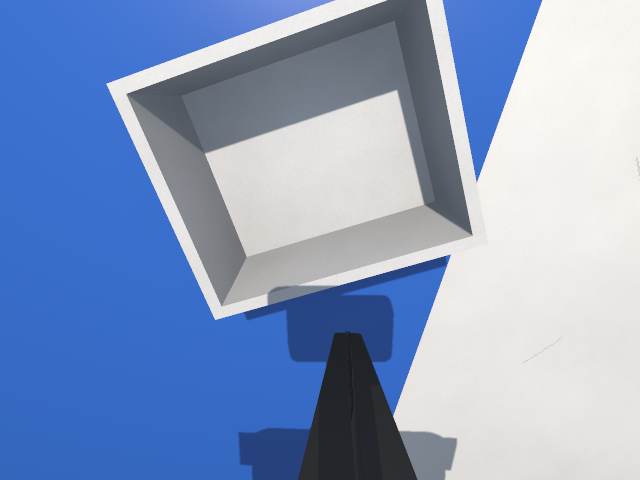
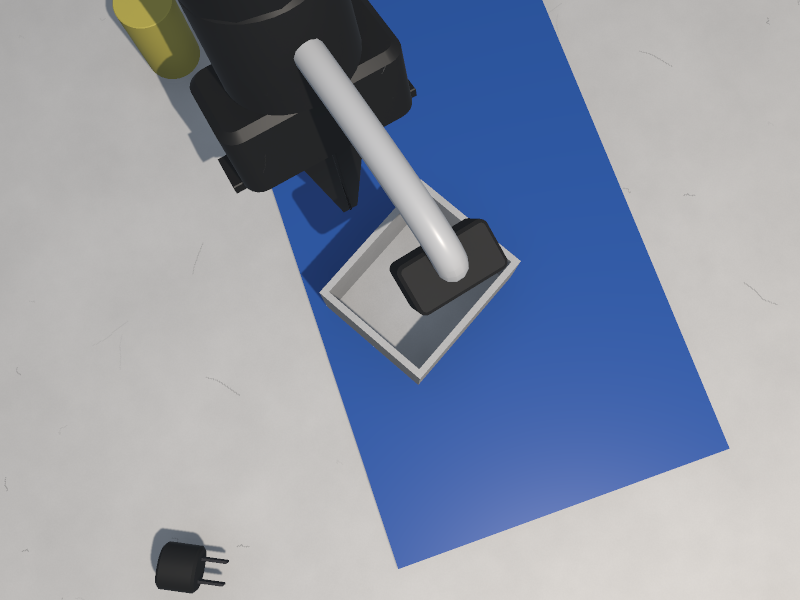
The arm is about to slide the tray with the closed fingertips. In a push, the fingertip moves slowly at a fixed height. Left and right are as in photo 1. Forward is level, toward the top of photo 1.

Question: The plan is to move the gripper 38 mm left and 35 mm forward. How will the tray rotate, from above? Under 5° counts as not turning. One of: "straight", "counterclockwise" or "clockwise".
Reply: clockwise

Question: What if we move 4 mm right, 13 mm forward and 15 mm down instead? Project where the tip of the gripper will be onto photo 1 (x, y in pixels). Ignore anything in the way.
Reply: [357, 287]

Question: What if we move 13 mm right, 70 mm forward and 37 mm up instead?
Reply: [425, 153]

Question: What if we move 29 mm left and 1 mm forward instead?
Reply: [265, 335]

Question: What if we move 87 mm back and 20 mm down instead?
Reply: [340, 470]

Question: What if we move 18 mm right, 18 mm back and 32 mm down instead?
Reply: [383, 332]

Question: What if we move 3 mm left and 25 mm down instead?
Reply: [335, 304]
